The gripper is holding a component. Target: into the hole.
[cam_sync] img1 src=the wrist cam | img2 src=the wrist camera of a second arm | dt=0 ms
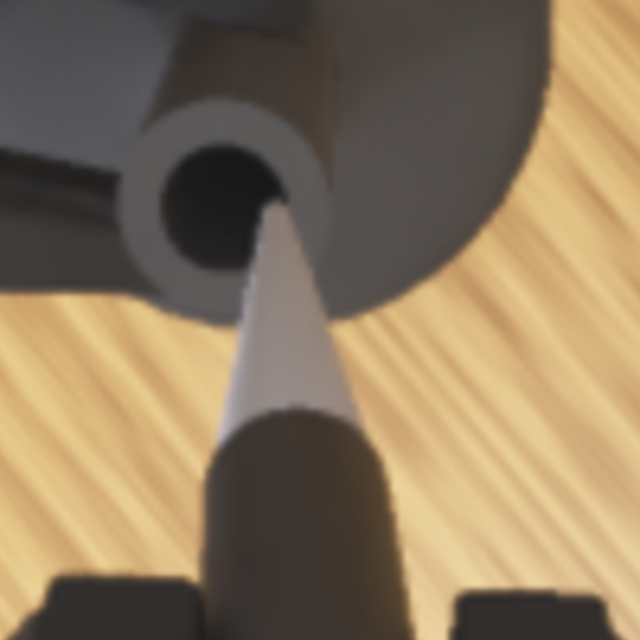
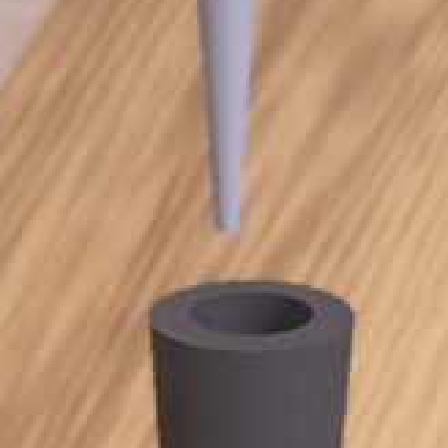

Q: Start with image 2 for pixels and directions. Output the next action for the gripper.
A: Tilt the component's rear end 4° nearer to the camera, pivoting on its leading end. Move the component 2.0 mm to the right and 4.0 mm nearer to the camera. Then guide it straight in.
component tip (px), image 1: (275, 214)
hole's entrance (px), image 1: (223, 209)
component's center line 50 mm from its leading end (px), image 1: (295, 484)
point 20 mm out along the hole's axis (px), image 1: (205, 288)
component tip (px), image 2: (227, 230)
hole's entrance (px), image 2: (251, 312)
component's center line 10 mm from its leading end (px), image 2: (225, 84)
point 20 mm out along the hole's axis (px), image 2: (254, 6)
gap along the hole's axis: 5.2 mm
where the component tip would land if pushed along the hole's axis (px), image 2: (227, 295)
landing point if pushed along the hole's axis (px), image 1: (278, 196)
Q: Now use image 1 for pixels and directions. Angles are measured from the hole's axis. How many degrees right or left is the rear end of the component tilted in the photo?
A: 4° right.
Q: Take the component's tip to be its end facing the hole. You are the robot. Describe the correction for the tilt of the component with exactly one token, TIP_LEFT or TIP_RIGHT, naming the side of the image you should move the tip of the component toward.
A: TIP_RIGHT
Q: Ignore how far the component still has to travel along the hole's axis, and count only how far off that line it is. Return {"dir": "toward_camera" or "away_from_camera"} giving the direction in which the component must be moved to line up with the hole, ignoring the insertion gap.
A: {"dir": "away_from_camera"}
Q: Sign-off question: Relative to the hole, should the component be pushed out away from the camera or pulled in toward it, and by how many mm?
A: Out away from the camera, 1.9 mm
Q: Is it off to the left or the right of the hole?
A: right
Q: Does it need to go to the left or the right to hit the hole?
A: left
